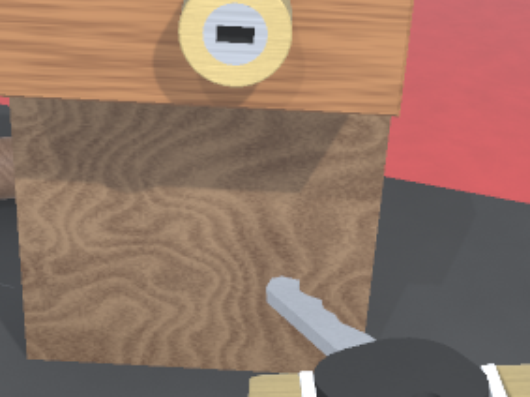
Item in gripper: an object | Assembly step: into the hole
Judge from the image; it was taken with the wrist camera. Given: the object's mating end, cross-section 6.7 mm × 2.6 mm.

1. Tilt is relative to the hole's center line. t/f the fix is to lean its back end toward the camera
false

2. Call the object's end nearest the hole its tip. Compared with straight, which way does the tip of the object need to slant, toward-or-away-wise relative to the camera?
Toward the camera

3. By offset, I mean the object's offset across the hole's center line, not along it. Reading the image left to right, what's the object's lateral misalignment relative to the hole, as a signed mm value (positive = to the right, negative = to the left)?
+10 mm

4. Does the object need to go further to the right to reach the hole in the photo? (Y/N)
N

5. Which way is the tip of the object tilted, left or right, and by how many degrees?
Left, 25 degrees

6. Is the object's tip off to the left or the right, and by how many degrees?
The left, 25°

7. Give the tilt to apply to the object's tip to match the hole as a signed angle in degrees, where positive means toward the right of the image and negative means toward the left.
+25°

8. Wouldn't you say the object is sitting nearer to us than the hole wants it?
No
